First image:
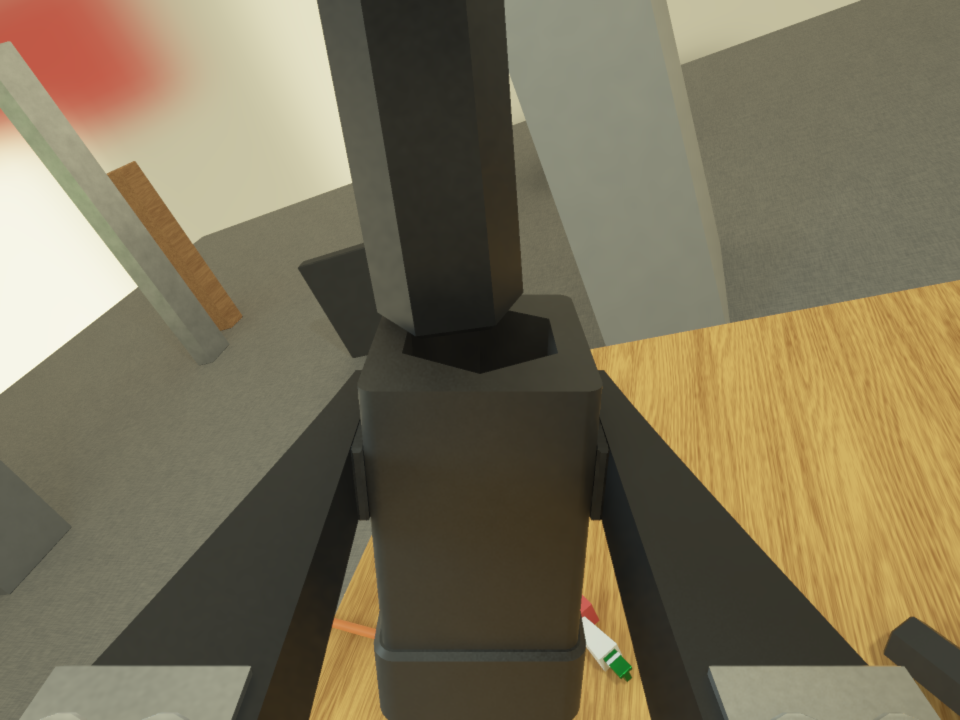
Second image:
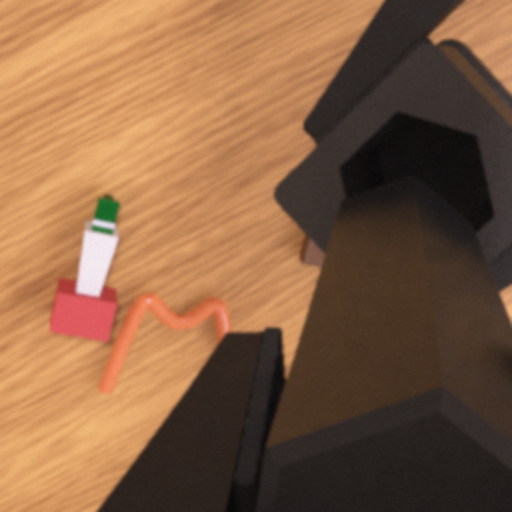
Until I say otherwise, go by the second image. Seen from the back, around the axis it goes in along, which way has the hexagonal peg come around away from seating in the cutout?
Clockwise
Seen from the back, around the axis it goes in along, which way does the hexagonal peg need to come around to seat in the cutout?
Counterclockwise
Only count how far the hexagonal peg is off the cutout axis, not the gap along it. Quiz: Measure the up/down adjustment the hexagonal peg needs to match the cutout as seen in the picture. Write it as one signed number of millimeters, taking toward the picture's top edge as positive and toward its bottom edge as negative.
+9.0 mm
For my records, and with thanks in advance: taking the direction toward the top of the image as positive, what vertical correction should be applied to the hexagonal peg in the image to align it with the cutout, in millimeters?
+9.0 mm
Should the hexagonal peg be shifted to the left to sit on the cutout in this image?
No
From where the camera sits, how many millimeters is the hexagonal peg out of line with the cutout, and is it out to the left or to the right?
2.6 mm, to the left
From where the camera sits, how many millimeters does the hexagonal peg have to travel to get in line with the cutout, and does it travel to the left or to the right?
2.6 mm, to the right
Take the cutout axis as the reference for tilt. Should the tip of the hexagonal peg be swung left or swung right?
It should be swung right.
